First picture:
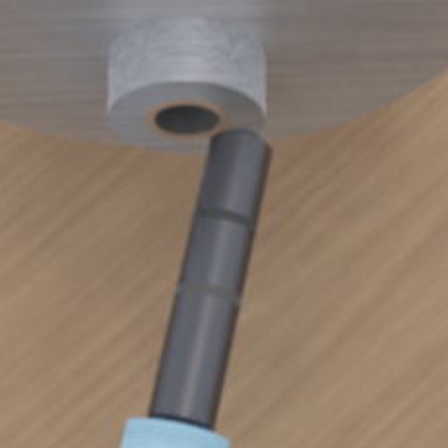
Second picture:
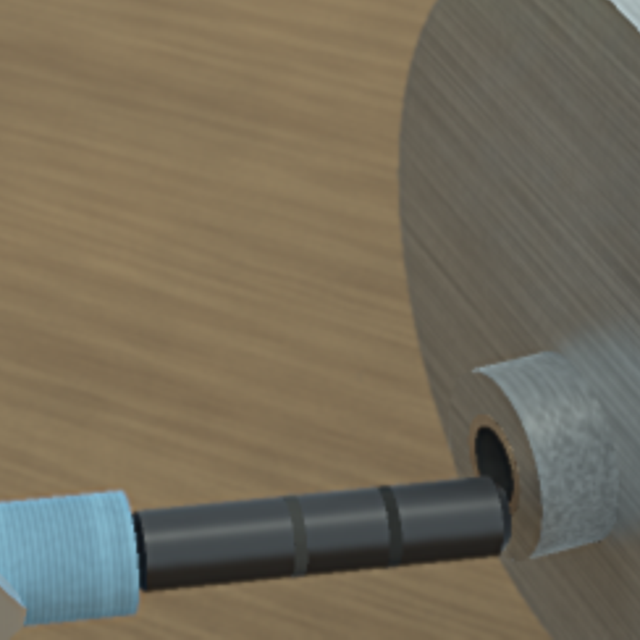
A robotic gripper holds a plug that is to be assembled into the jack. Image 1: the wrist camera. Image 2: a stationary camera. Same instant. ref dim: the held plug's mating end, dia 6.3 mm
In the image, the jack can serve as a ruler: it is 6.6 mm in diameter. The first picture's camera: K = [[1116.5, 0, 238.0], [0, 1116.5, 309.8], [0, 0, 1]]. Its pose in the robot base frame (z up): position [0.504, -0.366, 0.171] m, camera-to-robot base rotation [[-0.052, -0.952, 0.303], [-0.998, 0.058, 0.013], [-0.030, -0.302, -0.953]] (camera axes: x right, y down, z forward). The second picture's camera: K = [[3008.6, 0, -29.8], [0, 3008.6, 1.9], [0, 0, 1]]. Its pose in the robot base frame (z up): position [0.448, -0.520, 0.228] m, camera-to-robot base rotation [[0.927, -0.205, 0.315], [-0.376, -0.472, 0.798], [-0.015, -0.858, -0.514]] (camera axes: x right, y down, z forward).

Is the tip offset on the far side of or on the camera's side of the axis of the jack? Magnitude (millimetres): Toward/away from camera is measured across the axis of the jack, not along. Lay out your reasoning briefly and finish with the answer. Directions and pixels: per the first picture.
The first picture: tip at (243, 138), jack at (186, 120)
The second picture: tip at (503, 515), jack at (494, 465)
Let g be the gap along the axis, d the offset away from the first picture's camera, and s the offset to the right in the first picture
s ≈ 5.6 mm
In the first picture it looks 1.8 mm out along the axis: 0.89 g + 0.46 d - 0.01 s = 1.8
In the second picture it looks 3.9 mm across the axis (down is positive): 0.69 d + 0.73 s = 3.9
Solving: g = 2.2 mm, d = -0.3 mm
Answer: Camera's side, 0.3 mm
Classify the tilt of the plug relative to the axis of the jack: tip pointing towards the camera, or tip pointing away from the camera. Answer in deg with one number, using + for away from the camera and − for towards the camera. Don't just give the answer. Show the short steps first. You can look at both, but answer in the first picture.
If it were straight, the plug would be seen about 64° from end-on
It's seen about 64° from end-on
Its tail end leans 64 - 64 = 0°
Answer: 0
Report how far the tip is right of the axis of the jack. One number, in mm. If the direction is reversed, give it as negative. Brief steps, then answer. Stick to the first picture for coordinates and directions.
Tip at (243, 138), jack at (186, 120)
Gap along the axis ≈ 2.2 mm
Pushed straight in, it lands at (242, 118)
Its miss has a component of 55.9 px right
Scale that way ≈ 10.08 px/mm
Offset = 55.9 / 10.08 = 5.5 mm
Answer: 5.5
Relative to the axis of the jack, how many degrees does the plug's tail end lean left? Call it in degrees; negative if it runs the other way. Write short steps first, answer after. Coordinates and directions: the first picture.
Tip at (243, 138)
20 mm back along its center line: (201, 329)
If it were straight, that would be at (245, 333)
The difference has a component of 44.1 px left
At about 10.72 px/mm, that's 44.1 / 10.72 = 4.1 mm
Its tail end leans asin(4.1 / 20) = 12° that way, so its tip points right
Answer: 12
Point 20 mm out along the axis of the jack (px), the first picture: (185, 312)
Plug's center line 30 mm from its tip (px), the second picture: (127, 552)
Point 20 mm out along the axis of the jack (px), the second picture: (266, 523)
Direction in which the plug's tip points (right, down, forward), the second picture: [0.99, -0.08, 0.11]
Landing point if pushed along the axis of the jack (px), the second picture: (527, 508)
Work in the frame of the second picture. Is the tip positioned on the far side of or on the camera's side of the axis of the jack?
Camera's side
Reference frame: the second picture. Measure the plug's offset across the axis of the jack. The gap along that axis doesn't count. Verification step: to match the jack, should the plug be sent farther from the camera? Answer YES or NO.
YES
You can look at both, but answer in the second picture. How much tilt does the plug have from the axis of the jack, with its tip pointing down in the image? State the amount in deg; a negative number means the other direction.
8
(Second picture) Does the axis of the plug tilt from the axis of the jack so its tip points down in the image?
Yes
